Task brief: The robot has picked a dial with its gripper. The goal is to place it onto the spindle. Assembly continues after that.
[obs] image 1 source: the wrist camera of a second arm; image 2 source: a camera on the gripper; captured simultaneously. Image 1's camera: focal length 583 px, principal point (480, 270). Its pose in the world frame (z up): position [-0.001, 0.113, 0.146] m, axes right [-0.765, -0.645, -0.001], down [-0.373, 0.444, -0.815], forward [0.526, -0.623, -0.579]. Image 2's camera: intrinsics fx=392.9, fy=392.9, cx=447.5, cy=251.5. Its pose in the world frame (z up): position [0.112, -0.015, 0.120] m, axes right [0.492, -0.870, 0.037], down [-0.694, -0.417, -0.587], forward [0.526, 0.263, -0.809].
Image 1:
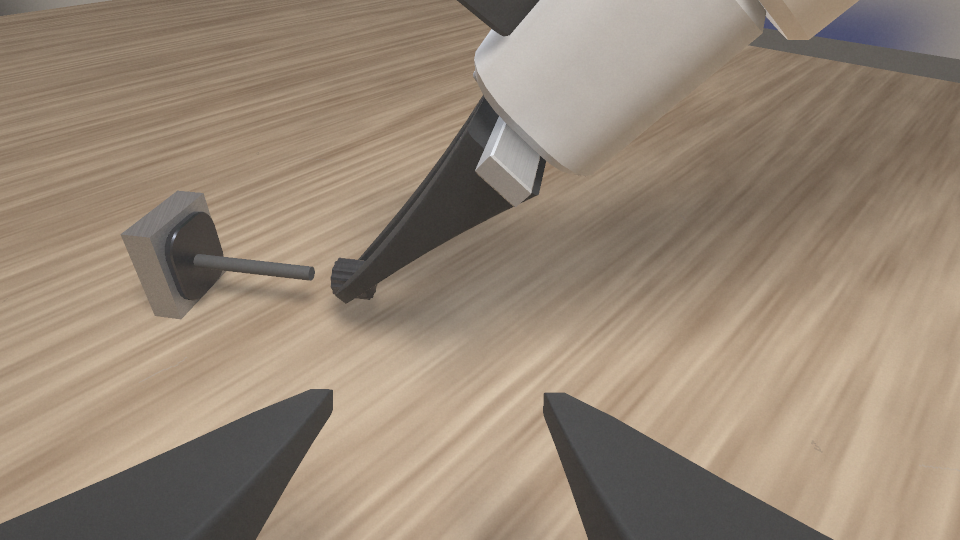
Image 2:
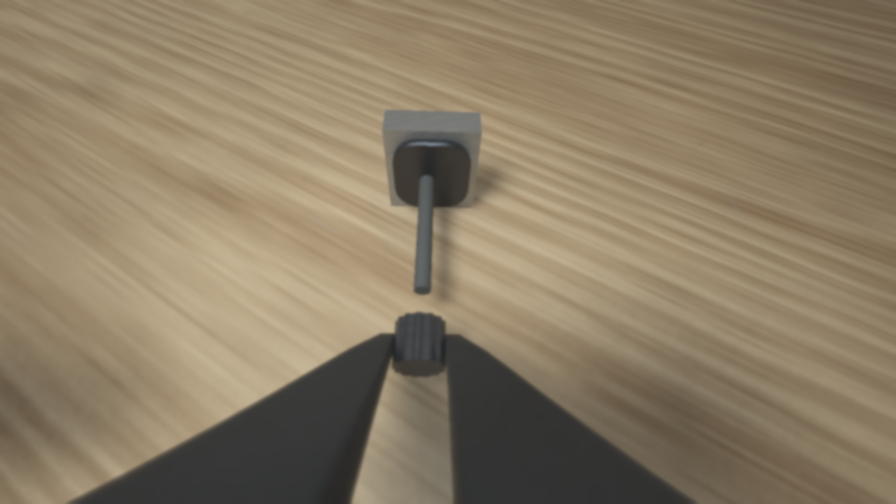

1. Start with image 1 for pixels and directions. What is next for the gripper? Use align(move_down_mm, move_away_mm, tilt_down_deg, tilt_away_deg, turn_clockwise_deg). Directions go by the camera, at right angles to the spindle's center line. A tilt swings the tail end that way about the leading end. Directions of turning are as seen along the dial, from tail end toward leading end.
align(0.0, 0.0, 0, 0, 0)
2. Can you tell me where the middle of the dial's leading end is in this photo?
(338, 276)
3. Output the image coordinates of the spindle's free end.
(311, 273)
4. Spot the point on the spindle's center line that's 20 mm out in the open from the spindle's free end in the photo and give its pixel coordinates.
(362, 279)
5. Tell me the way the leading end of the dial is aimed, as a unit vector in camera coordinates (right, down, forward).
[-0.98, -0.11, 0.15]
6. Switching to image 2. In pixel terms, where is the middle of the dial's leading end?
(420, 323)
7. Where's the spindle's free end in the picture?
(422, 290)
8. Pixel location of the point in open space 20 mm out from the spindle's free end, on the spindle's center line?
(419, 355)
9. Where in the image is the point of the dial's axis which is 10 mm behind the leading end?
(419, 357)
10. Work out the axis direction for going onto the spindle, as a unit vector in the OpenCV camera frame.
[0.00, -0.81, 0.59]
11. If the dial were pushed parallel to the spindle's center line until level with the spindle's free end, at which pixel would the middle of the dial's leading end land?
(422, 290)
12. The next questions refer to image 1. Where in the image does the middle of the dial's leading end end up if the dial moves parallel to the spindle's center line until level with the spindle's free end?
(311, 273)
